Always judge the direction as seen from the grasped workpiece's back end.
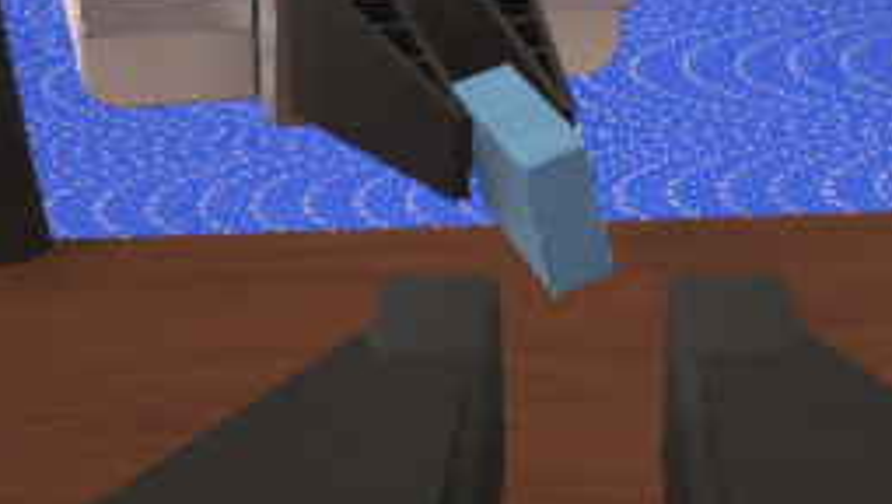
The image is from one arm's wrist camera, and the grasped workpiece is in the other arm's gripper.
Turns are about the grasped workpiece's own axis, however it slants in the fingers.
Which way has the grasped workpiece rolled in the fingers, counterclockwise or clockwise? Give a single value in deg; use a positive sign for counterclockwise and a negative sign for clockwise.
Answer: -17
